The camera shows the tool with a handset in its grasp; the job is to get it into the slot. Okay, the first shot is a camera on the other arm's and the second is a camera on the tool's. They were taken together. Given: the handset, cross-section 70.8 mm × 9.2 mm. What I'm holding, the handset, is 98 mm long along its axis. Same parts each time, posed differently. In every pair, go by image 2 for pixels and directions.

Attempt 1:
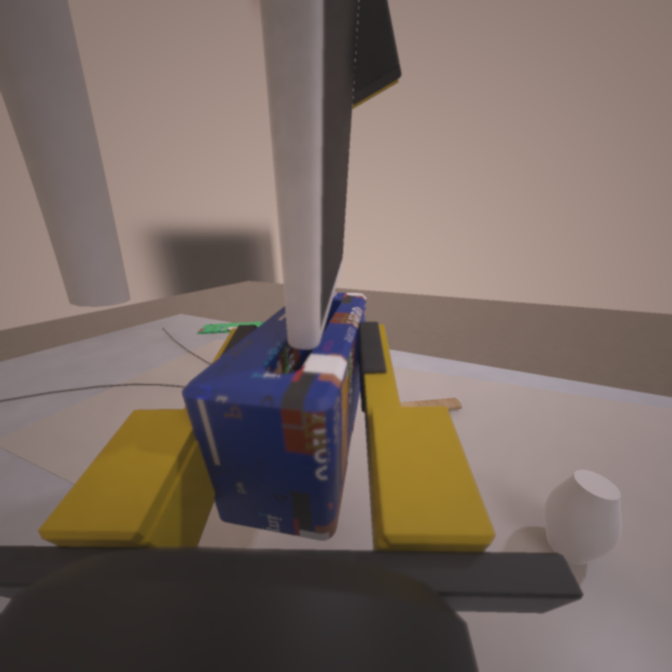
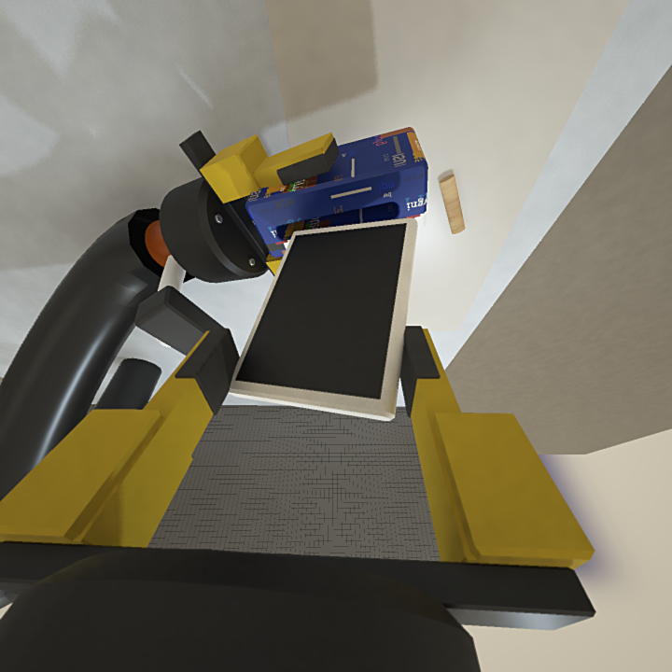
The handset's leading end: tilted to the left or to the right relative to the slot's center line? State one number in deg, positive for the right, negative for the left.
10.6

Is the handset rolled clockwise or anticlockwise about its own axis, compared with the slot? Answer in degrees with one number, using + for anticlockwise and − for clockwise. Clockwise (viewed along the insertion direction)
3.4

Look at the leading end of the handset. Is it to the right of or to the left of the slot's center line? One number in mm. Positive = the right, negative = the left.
9.1

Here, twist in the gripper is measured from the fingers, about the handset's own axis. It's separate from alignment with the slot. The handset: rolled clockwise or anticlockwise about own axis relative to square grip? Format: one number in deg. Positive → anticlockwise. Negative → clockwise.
13.7

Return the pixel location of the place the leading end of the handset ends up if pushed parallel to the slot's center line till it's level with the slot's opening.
[351, 222]

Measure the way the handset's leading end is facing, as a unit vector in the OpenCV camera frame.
[0.22, -0.87, 0.44]

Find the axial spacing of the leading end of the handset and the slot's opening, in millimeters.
8.4 mm

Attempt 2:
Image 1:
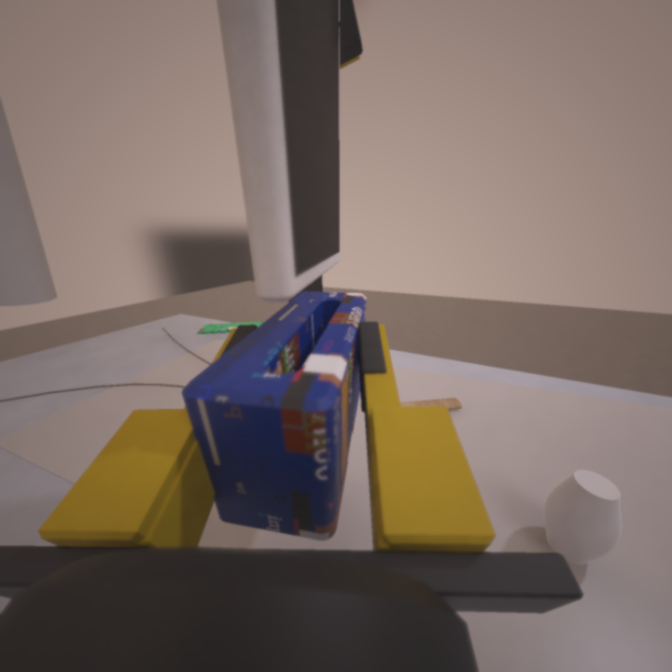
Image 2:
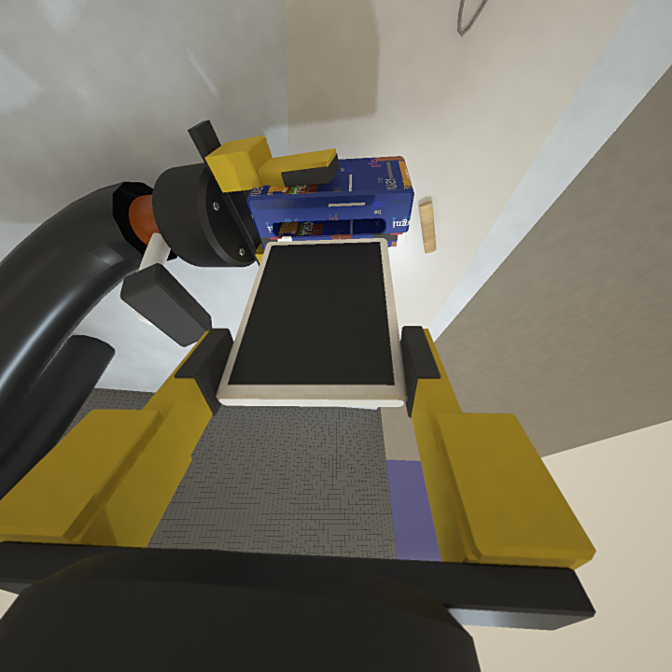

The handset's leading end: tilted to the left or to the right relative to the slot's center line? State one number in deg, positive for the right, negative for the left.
0.0

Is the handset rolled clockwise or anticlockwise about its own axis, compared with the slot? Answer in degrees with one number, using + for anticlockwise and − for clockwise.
0.0

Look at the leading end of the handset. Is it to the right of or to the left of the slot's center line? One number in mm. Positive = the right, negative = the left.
0.0

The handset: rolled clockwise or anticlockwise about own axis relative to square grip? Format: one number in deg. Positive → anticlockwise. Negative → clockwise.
0.0

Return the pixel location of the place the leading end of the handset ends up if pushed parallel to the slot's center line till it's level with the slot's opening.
[328, 228]

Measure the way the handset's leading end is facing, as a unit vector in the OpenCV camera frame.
[0.03, -0.81, 0.59]

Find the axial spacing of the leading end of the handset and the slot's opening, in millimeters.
17.9 mm

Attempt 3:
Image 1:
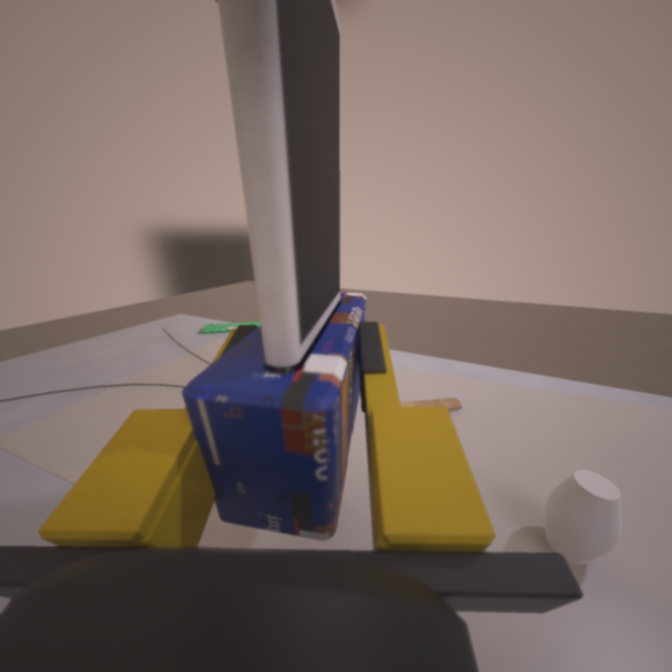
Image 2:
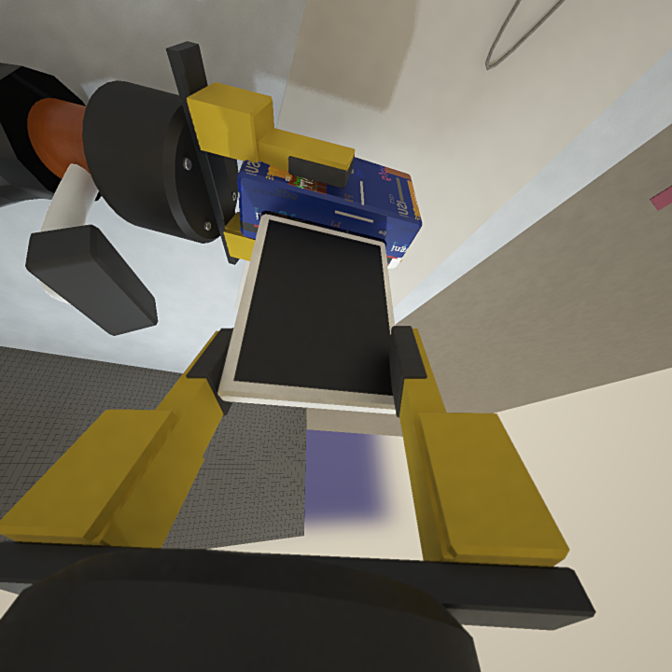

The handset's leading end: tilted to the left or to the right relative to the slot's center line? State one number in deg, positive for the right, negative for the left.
0.0

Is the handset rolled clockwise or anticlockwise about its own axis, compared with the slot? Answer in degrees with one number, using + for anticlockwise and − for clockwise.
0.0

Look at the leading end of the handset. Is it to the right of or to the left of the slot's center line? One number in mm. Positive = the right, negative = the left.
0.0

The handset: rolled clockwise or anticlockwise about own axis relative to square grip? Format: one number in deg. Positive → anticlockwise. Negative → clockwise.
-19.2

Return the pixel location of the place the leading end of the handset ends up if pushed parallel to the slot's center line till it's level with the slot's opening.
[325, 233]

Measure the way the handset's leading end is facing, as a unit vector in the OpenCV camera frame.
[0.00, -0.86, 0.50]

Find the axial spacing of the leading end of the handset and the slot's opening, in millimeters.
0.2 mm
